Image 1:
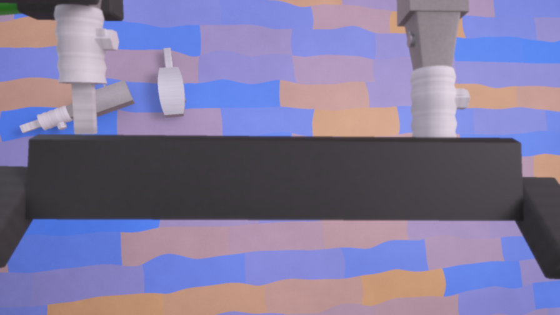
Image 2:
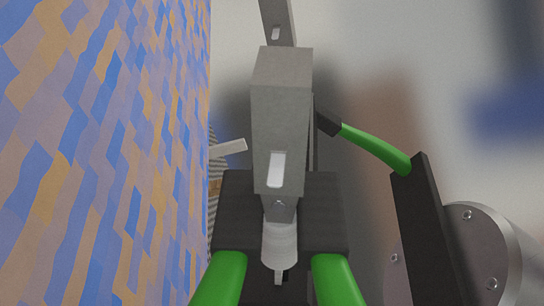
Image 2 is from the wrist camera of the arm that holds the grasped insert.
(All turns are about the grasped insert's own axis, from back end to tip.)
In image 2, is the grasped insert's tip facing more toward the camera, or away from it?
away
